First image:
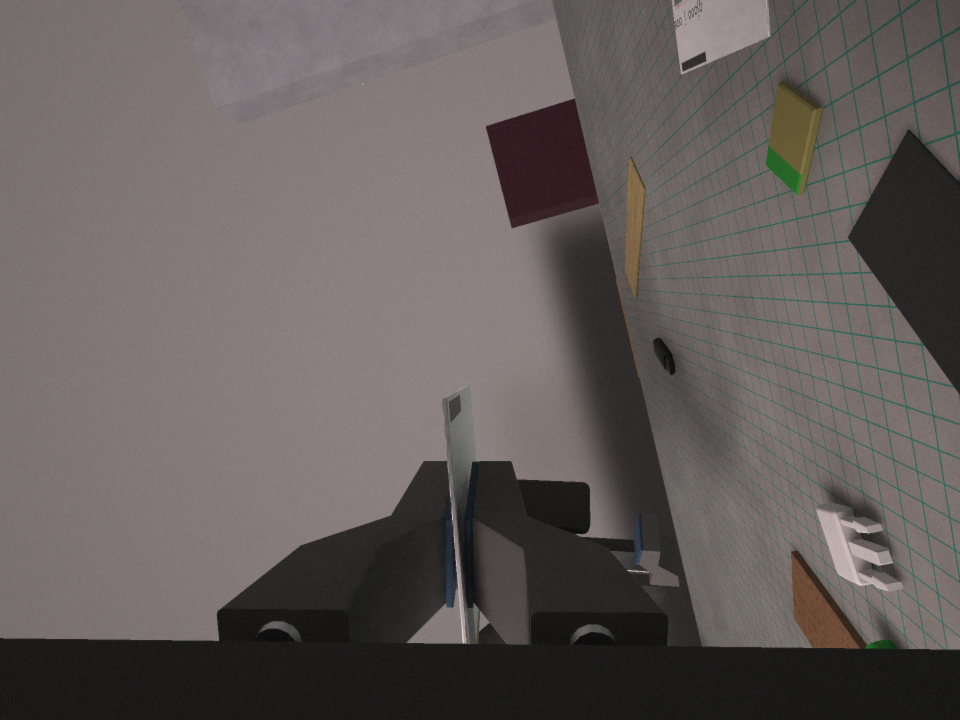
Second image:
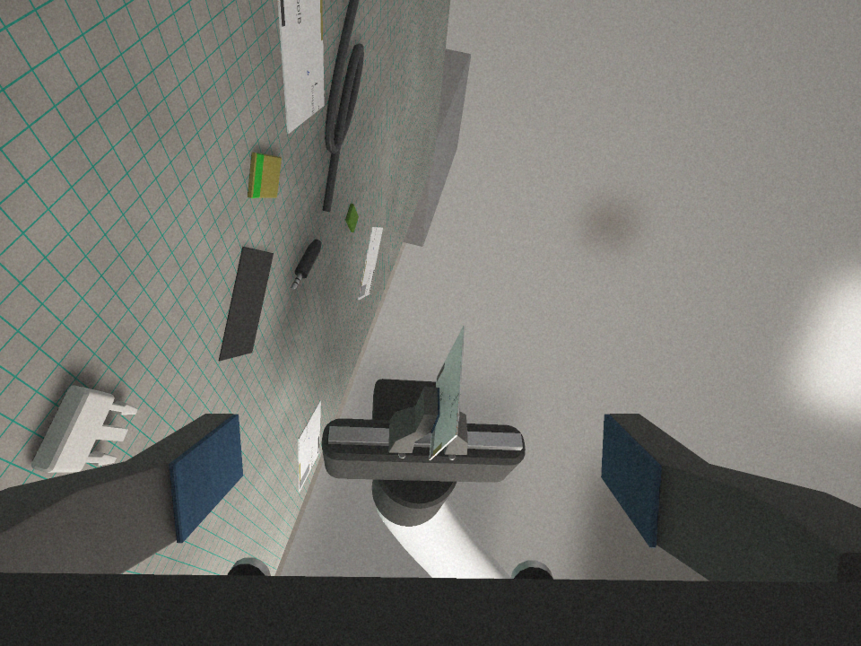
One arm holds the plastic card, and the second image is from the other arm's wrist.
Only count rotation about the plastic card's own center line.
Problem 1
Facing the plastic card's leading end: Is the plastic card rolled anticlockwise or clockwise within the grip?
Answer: Clockwise
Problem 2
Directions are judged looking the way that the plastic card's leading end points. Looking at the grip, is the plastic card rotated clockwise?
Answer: No
